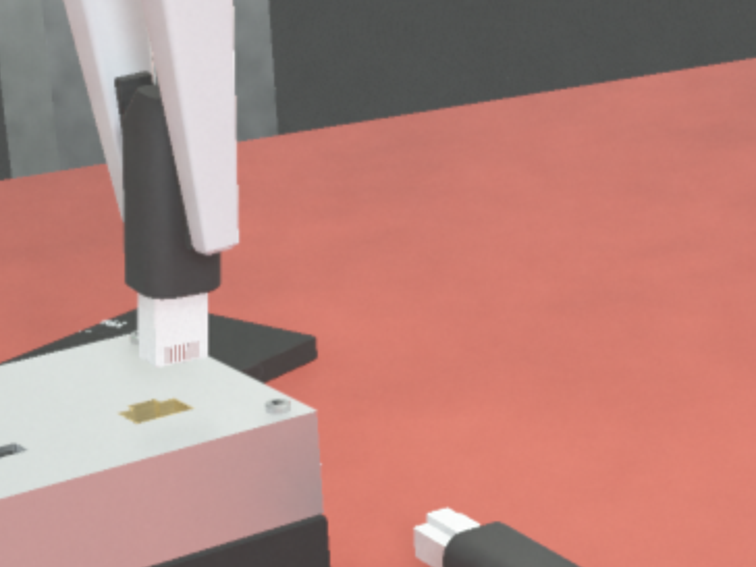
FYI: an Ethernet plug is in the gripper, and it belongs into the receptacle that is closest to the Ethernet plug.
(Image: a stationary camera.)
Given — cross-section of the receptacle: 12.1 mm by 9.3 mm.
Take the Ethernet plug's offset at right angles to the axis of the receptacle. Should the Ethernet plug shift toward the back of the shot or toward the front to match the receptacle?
Toward the front
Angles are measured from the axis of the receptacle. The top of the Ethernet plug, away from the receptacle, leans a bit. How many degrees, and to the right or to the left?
4° to the right
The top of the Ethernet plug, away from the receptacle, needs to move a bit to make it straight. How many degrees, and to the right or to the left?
4° to the left
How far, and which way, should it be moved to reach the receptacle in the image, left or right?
4.3 mm left
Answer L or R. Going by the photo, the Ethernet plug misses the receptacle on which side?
R
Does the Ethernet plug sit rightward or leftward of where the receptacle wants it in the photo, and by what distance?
Rightward, 4.3 mm
